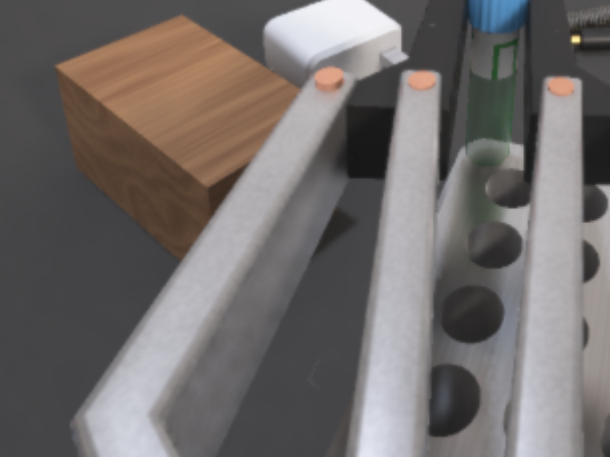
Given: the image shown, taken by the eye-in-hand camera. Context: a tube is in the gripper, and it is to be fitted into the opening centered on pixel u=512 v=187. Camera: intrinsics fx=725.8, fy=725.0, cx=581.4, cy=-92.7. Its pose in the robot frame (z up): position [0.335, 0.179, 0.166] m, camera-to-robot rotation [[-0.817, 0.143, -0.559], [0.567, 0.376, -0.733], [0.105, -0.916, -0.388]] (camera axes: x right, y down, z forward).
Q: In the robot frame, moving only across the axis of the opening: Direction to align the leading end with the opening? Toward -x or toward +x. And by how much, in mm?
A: 1.2 mm -x

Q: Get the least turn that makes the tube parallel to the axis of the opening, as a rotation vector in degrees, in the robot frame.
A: [0, 0, 0]

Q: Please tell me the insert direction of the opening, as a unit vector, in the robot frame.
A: [0.00, 0.00, -1.00]

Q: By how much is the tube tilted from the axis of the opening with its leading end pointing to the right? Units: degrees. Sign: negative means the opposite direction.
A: 0

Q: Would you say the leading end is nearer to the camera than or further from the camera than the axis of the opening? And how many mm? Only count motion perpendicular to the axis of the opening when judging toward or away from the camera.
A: 8.2 mm further

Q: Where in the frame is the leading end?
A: (487, 153)

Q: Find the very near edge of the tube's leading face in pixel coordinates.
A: (485, 167)

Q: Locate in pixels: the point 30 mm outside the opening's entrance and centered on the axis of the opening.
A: (521, 83)

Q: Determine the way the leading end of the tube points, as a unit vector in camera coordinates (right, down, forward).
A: [-0.11, 0.92, 0.39]

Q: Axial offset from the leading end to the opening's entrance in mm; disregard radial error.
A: 2.6 mm

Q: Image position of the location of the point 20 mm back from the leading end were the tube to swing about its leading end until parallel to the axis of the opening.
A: (492, 86)

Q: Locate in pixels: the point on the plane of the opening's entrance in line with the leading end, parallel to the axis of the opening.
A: (486, 161)

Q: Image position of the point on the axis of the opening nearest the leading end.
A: (513, 179)
